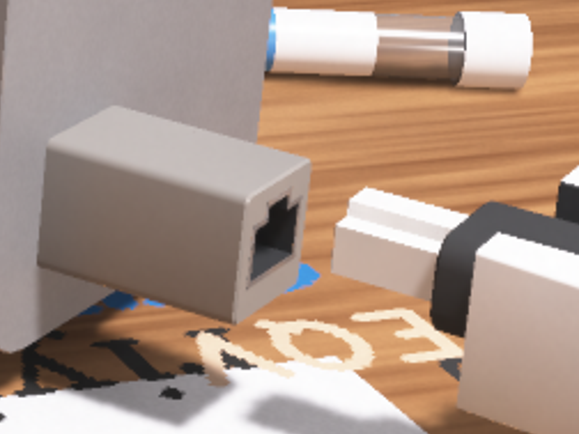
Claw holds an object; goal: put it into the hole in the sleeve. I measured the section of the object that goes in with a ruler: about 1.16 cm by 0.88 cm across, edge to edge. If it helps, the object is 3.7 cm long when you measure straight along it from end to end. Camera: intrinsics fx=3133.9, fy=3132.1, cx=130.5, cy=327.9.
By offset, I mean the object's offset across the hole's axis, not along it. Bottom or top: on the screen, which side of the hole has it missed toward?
top
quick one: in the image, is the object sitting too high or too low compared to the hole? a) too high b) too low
a
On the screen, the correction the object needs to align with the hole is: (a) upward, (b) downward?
(b) downward
